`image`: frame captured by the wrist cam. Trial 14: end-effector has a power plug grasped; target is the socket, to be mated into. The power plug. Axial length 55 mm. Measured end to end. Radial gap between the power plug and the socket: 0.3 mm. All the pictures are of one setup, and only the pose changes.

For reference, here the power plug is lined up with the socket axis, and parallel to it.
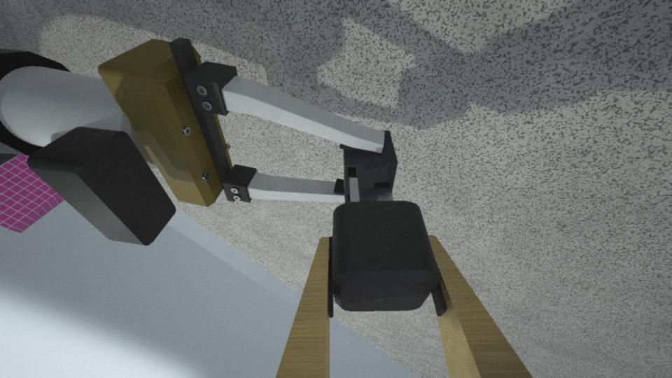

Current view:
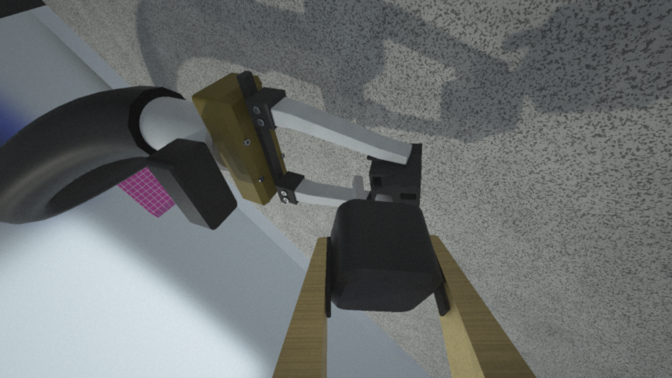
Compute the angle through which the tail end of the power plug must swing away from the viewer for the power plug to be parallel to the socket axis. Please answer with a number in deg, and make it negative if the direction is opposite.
-2
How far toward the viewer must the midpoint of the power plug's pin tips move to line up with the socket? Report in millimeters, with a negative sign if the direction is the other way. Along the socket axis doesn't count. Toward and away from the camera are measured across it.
-7
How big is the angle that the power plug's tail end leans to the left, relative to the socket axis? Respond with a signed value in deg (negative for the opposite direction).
-15
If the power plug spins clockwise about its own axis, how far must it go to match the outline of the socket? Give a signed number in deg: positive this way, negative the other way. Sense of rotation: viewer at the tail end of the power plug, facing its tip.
-21
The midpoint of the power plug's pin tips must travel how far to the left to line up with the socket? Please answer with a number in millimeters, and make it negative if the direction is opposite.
-14
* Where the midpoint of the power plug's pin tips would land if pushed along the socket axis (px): (372, 183)
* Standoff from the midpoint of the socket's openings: 9 mm
